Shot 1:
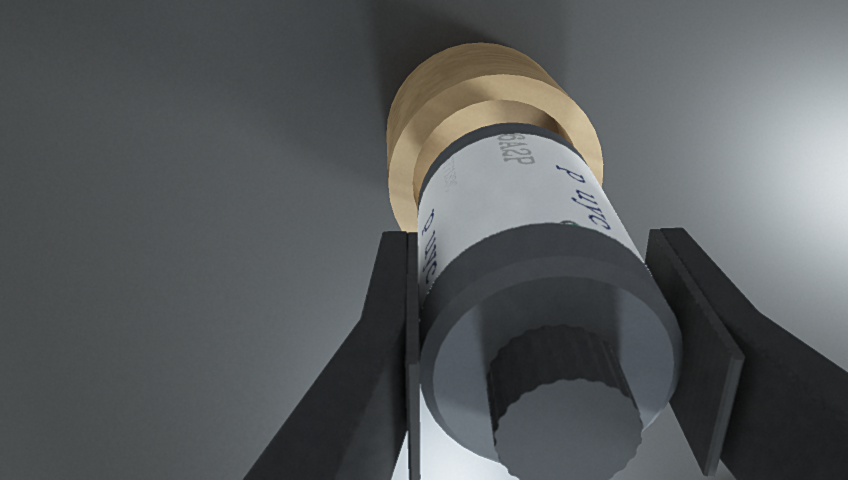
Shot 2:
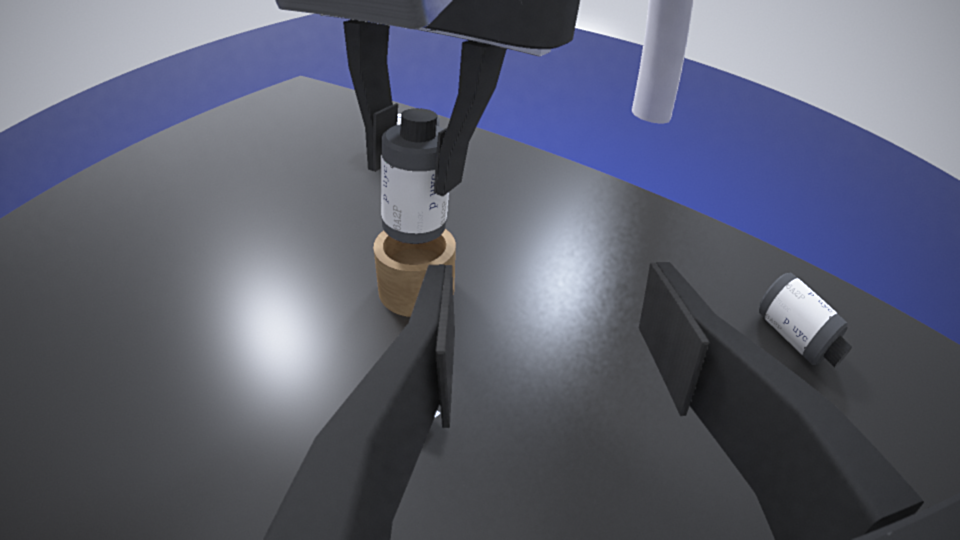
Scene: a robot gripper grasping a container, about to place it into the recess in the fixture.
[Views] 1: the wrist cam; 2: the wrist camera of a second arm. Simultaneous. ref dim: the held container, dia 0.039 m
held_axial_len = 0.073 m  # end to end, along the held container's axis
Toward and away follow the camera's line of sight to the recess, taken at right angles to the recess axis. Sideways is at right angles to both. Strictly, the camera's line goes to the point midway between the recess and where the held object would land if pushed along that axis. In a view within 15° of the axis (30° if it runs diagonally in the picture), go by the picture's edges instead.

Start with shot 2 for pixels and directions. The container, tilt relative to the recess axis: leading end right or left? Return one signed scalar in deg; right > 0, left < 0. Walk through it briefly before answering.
Leading end at [413, 226]
50 mm back along its center line: [417, 152]
If it were straight, that would be at [411, 152]
The difference has a component of 5.2 px right
At about 1.81 px/mm, that's 5.2 / 1.81 = 2.9 mm
Its back end leans asin(2.9 / 50) = 3° that way, so its leading end points left
Answer: -3

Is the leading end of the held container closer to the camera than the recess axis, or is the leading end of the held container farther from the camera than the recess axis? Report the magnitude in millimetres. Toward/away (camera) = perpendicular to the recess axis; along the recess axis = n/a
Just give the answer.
0.1 mm closer

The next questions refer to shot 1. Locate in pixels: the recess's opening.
[496, 182]

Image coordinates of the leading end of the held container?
[505, 204]

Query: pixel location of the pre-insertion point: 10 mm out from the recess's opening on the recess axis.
[502, 198]

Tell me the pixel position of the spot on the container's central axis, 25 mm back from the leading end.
[520, 259]

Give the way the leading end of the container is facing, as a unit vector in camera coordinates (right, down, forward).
[-0.01, -0.46, 0.89]

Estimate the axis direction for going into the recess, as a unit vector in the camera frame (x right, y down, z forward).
[-0.06, -0.43, 0.90]

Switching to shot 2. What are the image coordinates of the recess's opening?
[414, 244]

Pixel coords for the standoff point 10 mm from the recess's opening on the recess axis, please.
[414, 231]

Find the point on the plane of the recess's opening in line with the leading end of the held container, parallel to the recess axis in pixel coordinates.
[414, 244]

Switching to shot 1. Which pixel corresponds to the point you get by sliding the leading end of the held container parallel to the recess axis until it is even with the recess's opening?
[496, 181]
